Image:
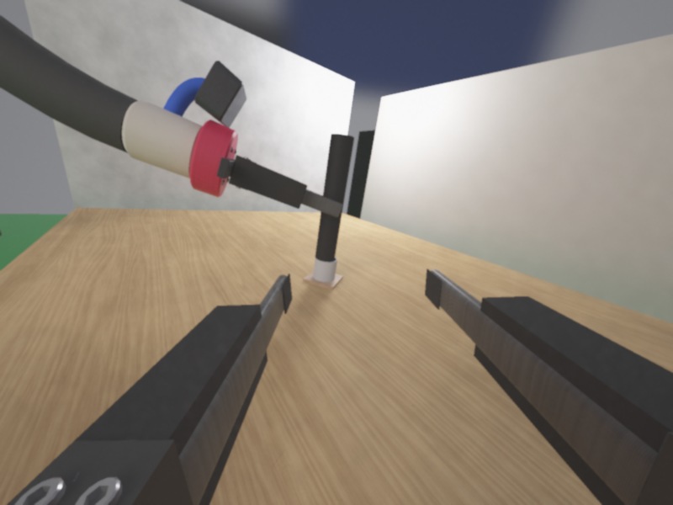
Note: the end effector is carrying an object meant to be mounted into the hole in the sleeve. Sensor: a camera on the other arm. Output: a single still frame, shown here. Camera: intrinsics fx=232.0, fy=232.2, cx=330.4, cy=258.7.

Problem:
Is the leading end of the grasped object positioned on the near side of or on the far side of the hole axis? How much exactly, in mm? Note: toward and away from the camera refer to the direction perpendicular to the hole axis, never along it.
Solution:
Unclear from this view: somewhere between 3.0 mm to the near side and 13.0 mm to the far side. I'd look again from closer, or from another side.

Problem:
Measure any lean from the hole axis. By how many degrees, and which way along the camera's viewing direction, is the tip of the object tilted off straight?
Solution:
2.7° away from the camera

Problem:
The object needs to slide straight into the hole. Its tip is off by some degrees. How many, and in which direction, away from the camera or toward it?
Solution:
2.7 degrees, away from the camera.

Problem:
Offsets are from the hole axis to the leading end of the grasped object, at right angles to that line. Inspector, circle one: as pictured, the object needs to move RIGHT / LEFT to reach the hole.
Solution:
Right

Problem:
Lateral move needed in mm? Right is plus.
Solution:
2.1 mm
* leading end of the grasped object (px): (324, 257)
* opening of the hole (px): (326, 258)
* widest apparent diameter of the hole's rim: 20 px
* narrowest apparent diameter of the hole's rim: 7 px
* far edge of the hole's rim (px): (326, 255)
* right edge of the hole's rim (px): (336, 259)
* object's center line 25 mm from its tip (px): (327, 239)
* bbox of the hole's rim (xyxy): [316, 254, 336, 261]
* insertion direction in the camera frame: [-0.13, 0.93, 0.34]
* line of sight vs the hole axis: 70.1°
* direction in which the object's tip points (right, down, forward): [-0.14, 0.91, 0.38]
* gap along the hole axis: 0.8 mm
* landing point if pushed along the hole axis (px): (324, 258)
